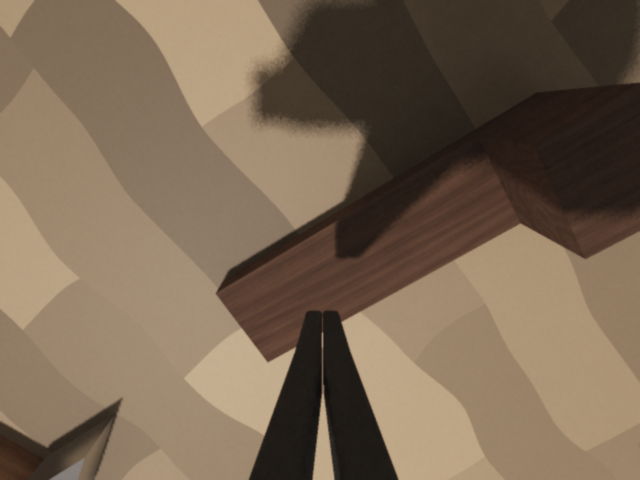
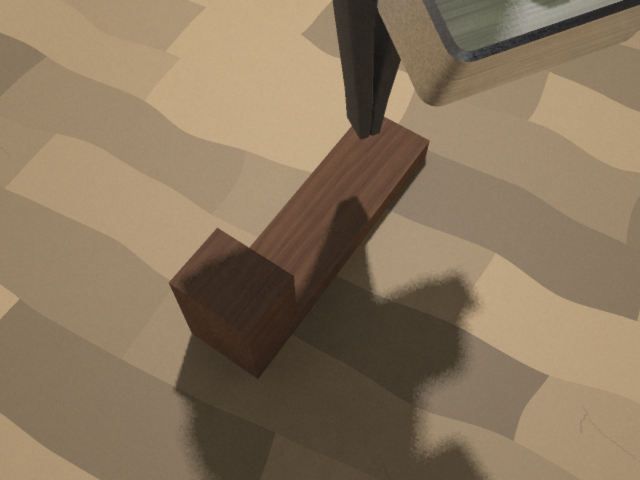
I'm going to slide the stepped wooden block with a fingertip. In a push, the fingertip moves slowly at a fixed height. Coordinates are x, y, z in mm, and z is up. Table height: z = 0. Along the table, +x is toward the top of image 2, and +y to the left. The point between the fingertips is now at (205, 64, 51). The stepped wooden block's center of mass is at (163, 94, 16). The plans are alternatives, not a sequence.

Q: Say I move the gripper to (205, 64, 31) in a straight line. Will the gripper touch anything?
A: No.

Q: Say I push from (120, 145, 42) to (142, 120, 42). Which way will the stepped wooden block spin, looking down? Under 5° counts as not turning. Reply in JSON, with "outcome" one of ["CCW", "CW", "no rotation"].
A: {"outcome": "no rotation"}

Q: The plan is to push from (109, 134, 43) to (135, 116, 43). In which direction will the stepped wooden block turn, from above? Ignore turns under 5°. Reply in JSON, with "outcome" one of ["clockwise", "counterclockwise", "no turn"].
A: {"outcome": "no turn"}

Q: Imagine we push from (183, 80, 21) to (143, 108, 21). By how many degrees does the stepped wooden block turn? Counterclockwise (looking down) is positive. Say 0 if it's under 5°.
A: 0

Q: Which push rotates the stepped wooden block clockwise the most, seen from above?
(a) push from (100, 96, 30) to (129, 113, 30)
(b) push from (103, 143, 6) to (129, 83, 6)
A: (a)

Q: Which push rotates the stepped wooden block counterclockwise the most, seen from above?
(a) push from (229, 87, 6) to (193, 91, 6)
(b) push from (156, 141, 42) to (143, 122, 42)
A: (b)

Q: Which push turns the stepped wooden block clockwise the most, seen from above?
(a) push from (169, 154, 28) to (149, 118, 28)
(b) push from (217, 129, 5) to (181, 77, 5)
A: (b)
